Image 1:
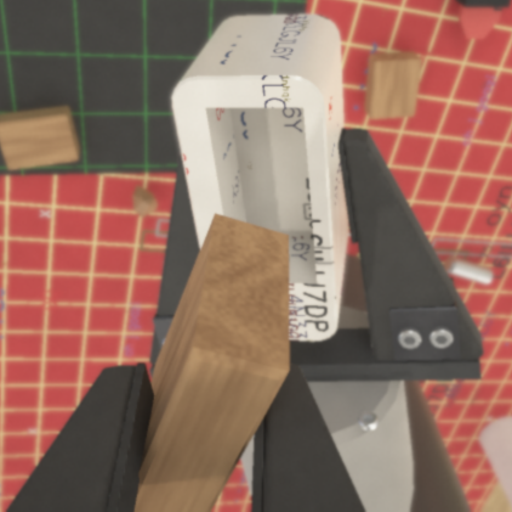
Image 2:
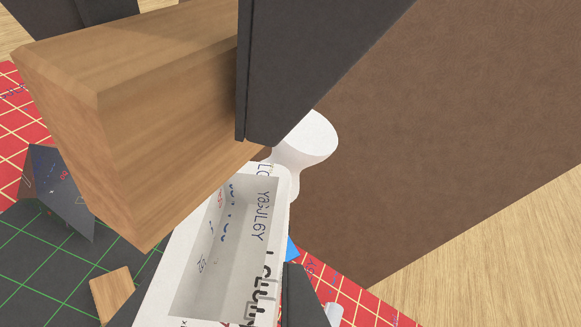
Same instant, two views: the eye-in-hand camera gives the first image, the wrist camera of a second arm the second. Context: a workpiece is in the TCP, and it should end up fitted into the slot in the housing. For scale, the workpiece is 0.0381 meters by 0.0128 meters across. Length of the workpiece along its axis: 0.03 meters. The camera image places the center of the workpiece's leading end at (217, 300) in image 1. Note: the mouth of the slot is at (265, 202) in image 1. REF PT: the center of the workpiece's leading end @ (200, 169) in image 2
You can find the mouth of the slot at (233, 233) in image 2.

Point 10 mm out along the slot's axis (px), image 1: (256, 231)
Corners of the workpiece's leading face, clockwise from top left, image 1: (219, 215), (281, 234), (216, 372), (162, 359)
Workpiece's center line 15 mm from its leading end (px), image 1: (209, 367)
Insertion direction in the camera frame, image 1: [0.14, -0.52, 0.84]
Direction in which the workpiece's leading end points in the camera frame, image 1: [-0.02, -0.53, 0.85]
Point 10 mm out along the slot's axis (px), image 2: (230, 211)
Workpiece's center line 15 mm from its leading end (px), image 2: (198, 110)
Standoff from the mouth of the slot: 27.3 mm
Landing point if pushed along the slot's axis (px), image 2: (218, 239)
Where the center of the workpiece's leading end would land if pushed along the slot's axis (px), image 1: (249, 211)
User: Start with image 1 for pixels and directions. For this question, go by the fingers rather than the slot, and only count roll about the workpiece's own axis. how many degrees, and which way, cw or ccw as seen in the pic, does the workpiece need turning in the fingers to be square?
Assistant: 21° ccw
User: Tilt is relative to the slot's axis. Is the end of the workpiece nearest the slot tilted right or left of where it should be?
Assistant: left
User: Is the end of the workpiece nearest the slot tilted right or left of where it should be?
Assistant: left
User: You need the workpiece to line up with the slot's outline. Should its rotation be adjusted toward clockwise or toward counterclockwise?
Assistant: It should be adjusted toward counterclockwise.
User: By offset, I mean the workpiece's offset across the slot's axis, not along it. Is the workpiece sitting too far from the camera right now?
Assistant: Yes
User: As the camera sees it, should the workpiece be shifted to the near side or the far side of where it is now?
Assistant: the near side
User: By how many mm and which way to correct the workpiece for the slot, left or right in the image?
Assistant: 2.7 mm right
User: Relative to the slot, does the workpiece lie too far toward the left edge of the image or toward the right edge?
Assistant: It lies too far toward the left edge.
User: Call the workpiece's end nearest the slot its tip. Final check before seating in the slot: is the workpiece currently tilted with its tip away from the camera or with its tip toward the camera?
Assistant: It is tilted with its tip 3° away from the camera.
